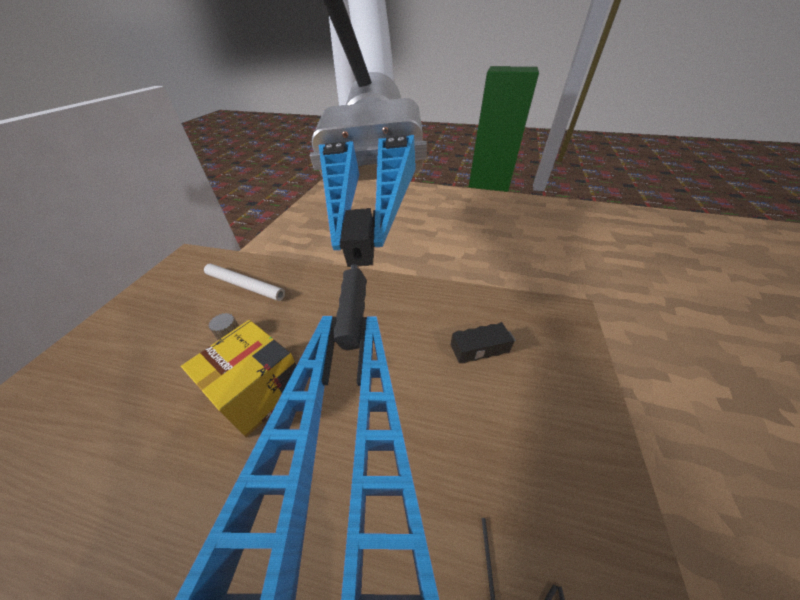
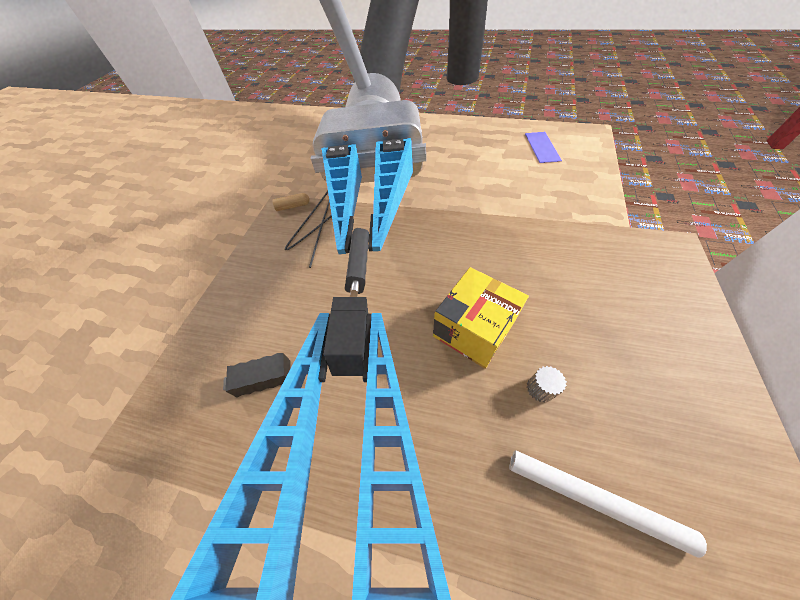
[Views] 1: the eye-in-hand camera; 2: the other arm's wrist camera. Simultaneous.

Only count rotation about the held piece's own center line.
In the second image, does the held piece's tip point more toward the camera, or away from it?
toward
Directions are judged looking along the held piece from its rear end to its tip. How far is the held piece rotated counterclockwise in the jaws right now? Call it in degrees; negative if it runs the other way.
19
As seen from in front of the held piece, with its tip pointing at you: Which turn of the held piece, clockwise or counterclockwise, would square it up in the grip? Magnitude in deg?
counterclockwise, 19°
